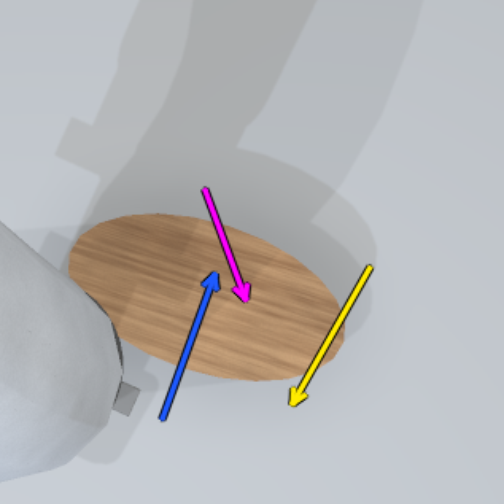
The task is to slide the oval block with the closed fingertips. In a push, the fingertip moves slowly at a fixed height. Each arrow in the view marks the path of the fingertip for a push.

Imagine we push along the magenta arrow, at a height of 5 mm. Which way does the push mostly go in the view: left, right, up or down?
down

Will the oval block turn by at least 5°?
Yes.
